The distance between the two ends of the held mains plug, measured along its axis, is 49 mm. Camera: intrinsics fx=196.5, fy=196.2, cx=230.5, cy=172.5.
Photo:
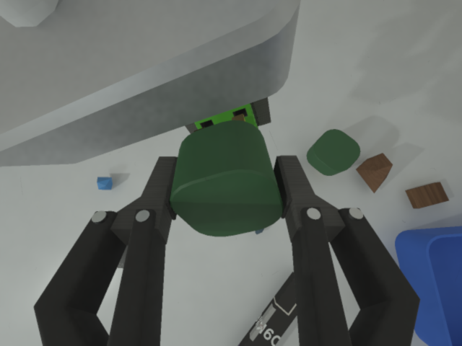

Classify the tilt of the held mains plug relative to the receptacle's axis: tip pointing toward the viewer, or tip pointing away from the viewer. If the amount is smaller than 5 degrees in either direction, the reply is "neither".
neither

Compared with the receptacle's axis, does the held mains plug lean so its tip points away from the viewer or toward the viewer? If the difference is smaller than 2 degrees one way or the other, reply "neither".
neither

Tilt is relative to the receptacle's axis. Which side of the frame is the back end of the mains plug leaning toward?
Right

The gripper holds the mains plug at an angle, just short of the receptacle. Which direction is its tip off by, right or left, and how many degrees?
Left, 2 degrees

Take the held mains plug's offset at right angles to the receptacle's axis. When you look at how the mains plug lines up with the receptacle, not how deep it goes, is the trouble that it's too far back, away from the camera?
No
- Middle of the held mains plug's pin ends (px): [225, 137]
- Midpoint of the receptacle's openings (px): [228, 131]
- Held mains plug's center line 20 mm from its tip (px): [226, 161]
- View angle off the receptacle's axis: 35 degrees
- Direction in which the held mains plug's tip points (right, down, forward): [-0.06, -0.73, 0.68]
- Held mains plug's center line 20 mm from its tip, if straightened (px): [225, 162]
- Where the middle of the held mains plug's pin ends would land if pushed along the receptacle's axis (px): [225, 122]
